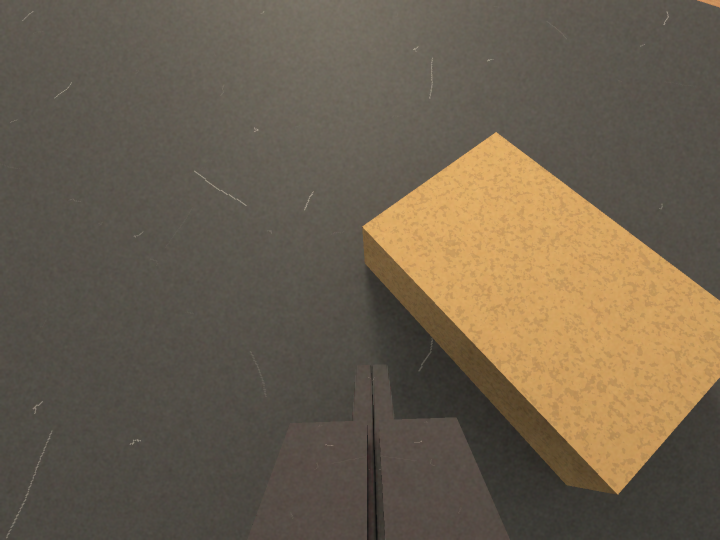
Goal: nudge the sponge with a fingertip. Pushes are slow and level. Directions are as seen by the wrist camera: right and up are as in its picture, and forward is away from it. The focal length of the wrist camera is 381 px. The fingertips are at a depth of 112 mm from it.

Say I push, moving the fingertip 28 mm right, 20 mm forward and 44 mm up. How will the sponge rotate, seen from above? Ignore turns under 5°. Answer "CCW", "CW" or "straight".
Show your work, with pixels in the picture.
The push goes from [373, 399] to [452, 252].
In the picture, it goes mostly up.
The center of mass is at [527, 291]. Projected to the push's height, it's at [522, 296].
The push's line passes left of the center of mass.
Pushing up, left of the center of mass, turns it clockwise.
Answer: CW

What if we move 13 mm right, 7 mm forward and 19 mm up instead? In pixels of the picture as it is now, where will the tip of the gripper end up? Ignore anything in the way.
[413, 332]

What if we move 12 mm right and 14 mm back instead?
[423, 418]
